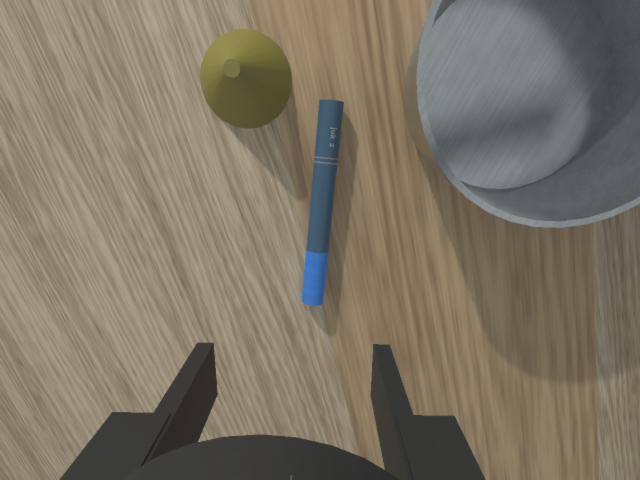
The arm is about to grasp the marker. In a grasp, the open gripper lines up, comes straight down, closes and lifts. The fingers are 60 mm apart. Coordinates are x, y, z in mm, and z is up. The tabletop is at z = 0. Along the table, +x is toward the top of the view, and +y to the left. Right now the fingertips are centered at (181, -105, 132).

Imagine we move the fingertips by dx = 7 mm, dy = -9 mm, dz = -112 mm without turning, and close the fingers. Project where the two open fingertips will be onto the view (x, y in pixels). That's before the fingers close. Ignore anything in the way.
(275, 259) and (362, 259)

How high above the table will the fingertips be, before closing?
20 mm

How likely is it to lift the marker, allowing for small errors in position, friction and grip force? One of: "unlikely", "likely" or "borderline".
unlikely

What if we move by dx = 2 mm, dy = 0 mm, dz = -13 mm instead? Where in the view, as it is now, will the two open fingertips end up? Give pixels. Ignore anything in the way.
(224, 344) and (367, 346)

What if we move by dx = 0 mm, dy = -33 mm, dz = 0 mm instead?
(301, 369) and (457, 370)
